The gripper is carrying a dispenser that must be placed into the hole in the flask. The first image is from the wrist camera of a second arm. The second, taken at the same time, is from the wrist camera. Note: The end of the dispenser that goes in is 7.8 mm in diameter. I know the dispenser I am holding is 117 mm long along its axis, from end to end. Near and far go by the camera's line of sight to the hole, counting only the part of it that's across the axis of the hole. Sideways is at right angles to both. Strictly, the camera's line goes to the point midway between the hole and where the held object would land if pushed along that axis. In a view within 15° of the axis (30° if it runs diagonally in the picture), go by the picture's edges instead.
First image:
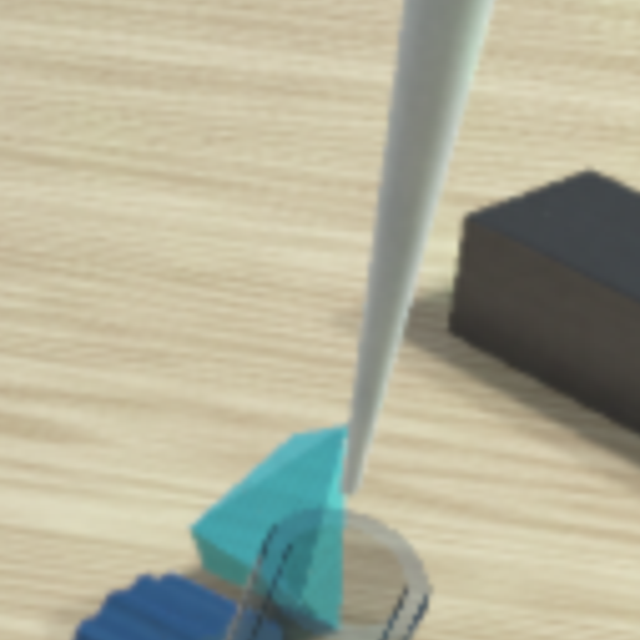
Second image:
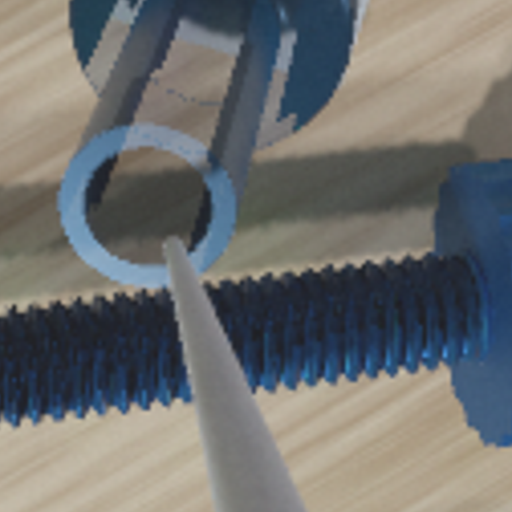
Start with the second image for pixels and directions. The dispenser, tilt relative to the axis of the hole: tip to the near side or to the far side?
near side
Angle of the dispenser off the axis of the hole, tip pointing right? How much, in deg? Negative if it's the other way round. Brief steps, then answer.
Tip at (172, 244)
30 mm back along its center line: (239, 449)
If it were straight, that would be at (125, 397)
The difference has a component of 125.8 px right
At about 13.75 px/mm, that's 125.8 / 13.75 = 9.1 mm
Its back end leans asin(9.1 / 30) = 18° that way, so its tip points left
Answer: -18
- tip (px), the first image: (348, 490)
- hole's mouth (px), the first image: (345, 575)
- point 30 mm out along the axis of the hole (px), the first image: (462, 310)
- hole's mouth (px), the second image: (148, 207)
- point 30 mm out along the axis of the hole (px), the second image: (98, 348)
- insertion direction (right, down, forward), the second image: [-0.07, -0.37, 0.93]
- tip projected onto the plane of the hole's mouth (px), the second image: (182, 212)
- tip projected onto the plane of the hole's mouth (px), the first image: (323, 551)
